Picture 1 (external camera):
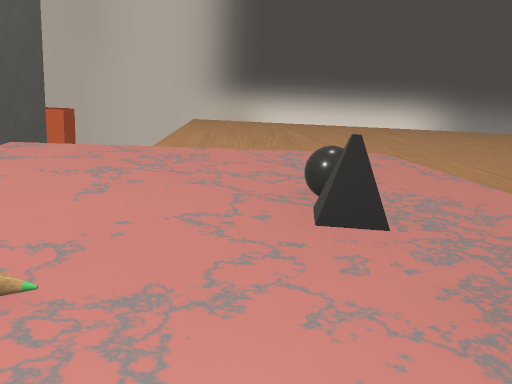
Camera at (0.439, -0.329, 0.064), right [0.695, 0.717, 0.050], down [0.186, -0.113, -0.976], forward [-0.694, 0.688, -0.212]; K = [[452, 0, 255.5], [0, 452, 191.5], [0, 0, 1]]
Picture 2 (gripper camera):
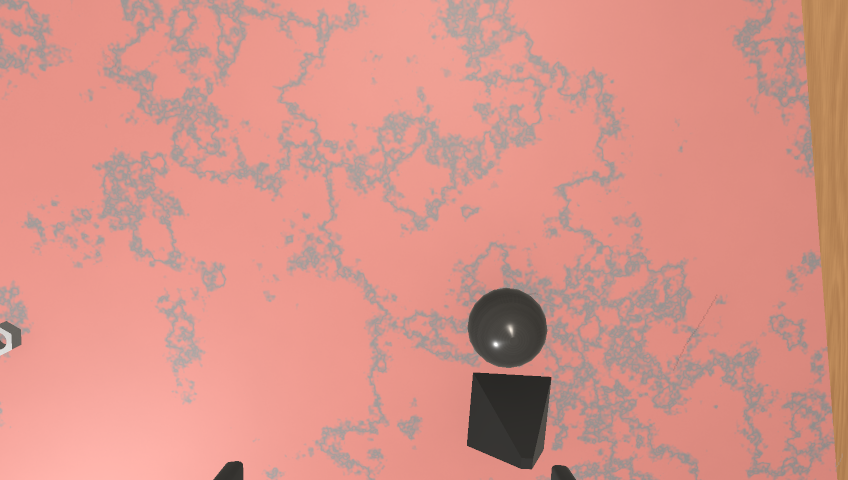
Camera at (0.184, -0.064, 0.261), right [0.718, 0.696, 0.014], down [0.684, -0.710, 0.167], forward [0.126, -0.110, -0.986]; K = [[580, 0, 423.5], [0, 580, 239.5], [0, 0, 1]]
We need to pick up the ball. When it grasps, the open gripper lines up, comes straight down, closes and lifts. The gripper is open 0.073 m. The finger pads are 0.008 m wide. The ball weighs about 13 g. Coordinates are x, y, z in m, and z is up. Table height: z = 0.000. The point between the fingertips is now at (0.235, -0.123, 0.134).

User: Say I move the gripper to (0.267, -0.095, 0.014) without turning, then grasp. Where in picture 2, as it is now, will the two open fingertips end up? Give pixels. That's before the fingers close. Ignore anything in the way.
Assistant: (418, 322) and (582, 325)

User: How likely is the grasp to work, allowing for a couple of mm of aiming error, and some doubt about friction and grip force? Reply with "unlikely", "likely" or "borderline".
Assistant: likely

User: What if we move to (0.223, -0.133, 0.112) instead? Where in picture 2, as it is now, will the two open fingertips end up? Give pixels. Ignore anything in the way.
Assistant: (207, 425) and (475, 428)
